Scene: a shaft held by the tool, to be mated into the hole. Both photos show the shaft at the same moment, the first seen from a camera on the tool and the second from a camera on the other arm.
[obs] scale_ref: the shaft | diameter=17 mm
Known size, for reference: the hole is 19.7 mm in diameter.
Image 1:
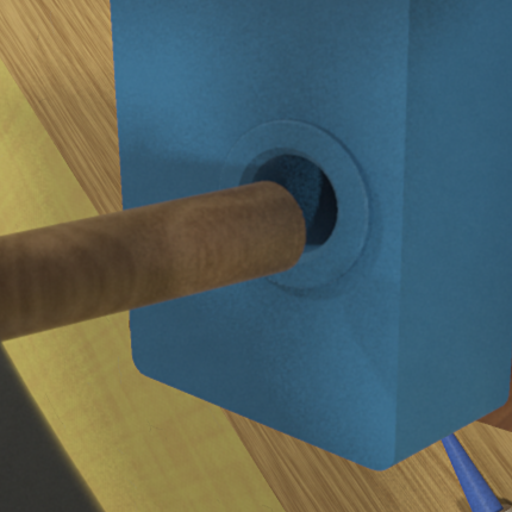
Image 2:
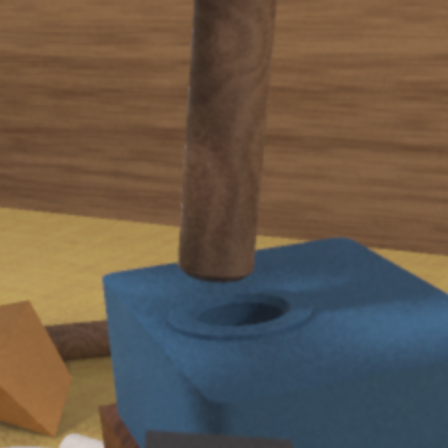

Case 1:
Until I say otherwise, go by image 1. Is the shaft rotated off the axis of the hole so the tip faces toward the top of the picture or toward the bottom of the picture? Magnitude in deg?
4° down
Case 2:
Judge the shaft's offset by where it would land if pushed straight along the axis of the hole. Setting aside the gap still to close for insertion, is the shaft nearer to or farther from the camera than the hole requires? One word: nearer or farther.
nearer
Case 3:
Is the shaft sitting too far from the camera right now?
No
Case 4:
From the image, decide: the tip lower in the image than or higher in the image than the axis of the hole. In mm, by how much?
3.0 mm lower
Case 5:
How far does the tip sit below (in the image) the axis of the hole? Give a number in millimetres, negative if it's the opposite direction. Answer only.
3.0
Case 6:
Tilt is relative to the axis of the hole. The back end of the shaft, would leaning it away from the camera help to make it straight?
No
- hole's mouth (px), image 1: (285, 206)
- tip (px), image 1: (277, 225)
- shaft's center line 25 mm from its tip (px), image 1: (162, 251)
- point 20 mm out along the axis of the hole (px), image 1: (211, 229)
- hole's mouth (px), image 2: (240, 309)
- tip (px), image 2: (215, 274)
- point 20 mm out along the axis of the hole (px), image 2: (234, 222)
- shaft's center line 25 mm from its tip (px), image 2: (223, 160)
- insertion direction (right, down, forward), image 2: [0.07, 0.89, 0.45]
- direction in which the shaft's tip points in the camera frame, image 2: [-0.08, 0.90, 0.42]
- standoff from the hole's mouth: 8.6 mm
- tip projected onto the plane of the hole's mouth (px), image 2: (217, 311)
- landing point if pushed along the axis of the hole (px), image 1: (308, 215)
